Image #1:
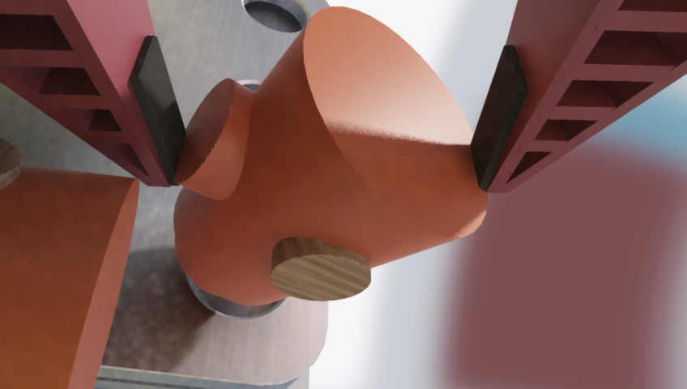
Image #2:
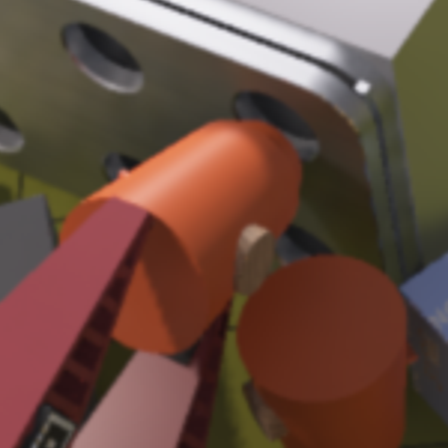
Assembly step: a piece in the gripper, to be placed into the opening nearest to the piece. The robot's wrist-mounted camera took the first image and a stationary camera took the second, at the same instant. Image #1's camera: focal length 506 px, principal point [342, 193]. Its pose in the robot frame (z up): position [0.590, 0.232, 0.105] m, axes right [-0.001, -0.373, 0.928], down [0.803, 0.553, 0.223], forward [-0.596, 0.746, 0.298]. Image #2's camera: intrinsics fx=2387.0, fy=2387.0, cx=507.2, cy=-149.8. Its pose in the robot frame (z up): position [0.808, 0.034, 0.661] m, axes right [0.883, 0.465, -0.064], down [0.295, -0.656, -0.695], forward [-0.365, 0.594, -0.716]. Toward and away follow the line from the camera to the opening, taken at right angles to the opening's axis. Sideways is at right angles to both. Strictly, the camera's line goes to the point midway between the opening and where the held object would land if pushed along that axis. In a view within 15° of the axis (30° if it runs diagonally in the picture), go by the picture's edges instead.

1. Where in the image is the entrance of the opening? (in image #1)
[241, 267]
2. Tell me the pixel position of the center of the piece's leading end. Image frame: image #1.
[220, 249]
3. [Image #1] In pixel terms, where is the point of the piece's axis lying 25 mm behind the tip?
[278, 207]
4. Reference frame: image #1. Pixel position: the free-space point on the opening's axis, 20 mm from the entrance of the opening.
[260, 230]
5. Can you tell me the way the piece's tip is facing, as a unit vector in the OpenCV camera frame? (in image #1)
[-0.67, 0.44, 0.60]
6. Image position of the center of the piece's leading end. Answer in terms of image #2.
[264, 159]
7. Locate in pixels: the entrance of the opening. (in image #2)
[274, 126]
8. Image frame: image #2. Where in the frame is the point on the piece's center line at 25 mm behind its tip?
[215, 203]
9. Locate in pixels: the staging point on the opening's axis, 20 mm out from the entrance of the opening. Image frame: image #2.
[237, 178]
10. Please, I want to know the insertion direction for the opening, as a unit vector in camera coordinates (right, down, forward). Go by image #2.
[0.47, -0.66, 0.59]
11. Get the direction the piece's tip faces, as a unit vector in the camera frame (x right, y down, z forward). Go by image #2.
[0.46, -0.38, 0.80]
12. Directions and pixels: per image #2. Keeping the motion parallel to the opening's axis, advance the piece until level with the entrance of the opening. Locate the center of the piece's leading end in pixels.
[277, 141]
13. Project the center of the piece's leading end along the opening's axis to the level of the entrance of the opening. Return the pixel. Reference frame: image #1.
[215, 262]
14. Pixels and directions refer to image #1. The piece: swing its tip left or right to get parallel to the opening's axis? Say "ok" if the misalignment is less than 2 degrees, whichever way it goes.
Right
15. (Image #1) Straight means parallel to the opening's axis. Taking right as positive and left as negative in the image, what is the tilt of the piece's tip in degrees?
-19°
